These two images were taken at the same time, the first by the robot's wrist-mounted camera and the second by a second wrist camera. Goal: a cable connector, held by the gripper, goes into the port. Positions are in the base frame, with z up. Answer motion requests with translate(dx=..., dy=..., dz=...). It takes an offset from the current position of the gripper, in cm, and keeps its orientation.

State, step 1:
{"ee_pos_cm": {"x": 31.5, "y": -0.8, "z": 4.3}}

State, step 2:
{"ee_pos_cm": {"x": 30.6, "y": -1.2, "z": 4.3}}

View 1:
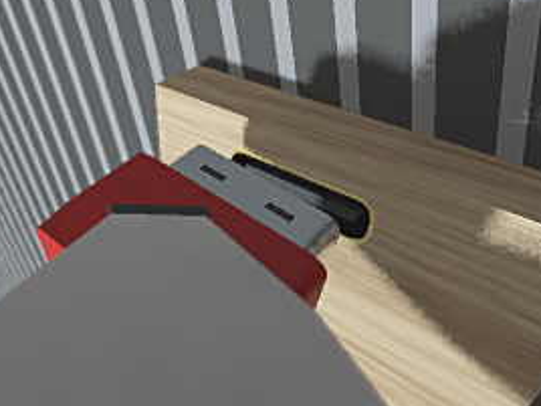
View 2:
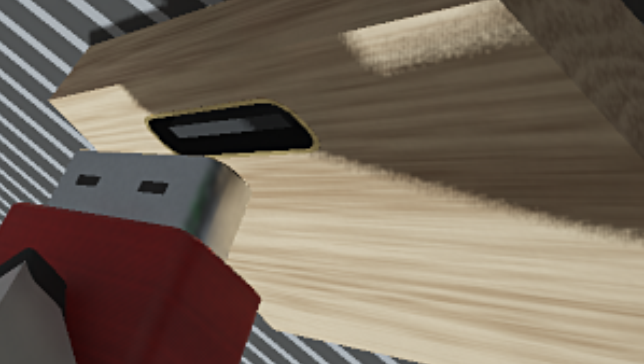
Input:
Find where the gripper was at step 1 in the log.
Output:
{"x": 31.5, "y": -0.8, "z": 4.3}
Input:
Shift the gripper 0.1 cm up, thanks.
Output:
translate(dx=0.0, dy=0.0, dz=0.1)
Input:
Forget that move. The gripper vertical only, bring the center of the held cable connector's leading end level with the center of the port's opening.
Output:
translate(dx=0.0, dy=0.0, dz=-1.0)
